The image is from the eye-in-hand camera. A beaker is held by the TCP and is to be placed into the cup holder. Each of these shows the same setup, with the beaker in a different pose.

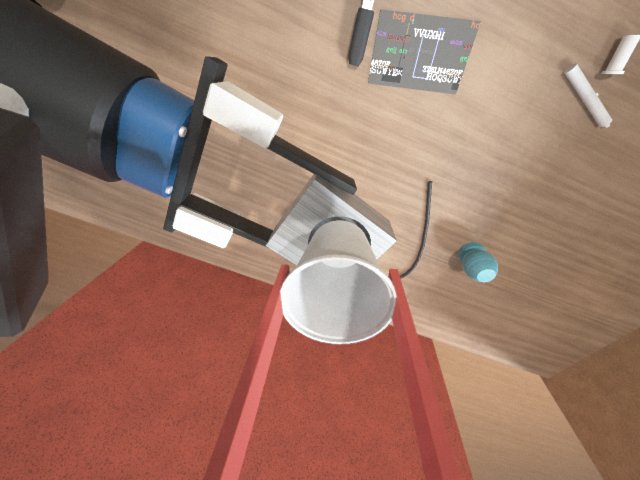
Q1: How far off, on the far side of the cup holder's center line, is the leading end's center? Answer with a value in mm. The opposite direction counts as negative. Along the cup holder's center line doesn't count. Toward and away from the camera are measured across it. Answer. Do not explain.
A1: 0

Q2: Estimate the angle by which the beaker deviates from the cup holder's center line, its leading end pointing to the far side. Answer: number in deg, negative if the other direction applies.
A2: 0.0

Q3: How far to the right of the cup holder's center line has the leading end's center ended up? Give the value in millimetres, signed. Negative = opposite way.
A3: 0

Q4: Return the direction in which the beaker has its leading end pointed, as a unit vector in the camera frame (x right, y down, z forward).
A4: [0.07, -0.51, 0.86]

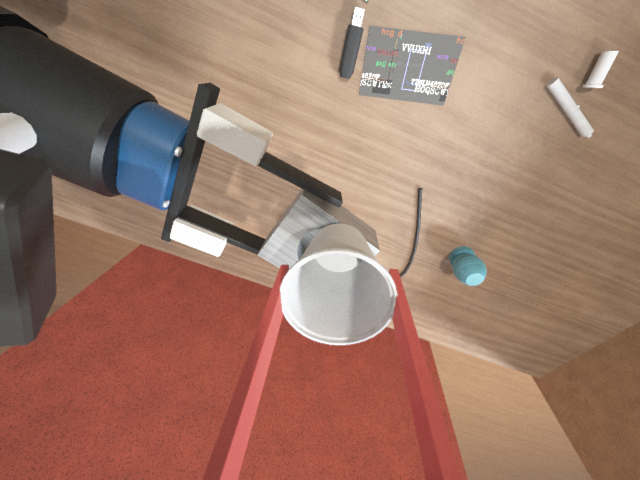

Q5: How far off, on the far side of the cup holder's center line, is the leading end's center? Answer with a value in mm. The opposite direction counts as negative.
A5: -8

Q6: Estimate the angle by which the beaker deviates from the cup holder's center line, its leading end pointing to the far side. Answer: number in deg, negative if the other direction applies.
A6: 5.0

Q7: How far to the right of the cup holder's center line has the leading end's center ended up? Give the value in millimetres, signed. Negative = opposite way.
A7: 7

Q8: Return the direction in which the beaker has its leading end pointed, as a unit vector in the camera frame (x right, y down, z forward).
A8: [0.06, -0.44, 0.90]

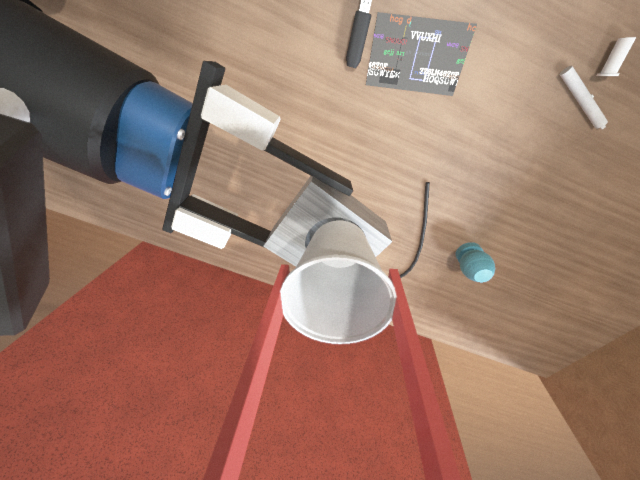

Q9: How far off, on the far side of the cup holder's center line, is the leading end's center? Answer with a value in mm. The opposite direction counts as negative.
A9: -1

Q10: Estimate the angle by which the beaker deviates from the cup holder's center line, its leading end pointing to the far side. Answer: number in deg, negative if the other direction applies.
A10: 0.0

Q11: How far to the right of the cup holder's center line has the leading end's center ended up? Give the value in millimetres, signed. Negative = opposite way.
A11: 2

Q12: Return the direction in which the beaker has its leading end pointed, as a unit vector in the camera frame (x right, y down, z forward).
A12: [0.07, -0.51, 0.86]

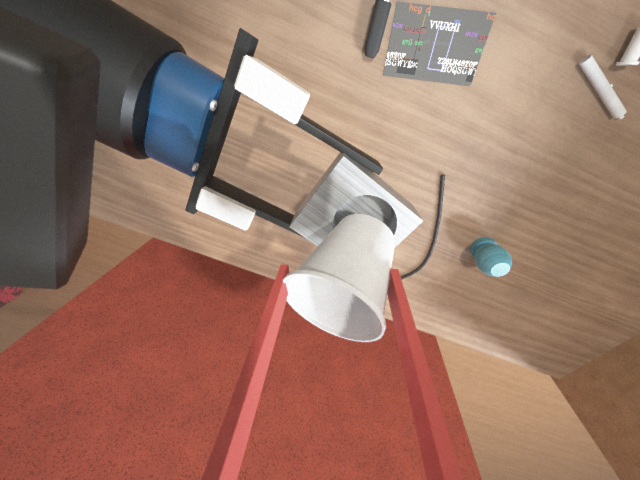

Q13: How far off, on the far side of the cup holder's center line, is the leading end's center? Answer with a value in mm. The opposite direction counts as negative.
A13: 3

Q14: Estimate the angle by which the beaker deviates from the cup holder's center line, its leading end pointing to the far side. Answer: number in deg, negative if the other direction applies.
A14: -13.7

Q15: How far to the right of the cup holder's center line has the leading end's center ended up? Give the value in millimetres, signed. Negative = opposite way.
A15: -1

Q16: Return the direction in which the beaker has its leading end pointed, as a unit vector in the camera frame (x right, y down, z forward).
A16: [0.42, -0.68, 0.60]
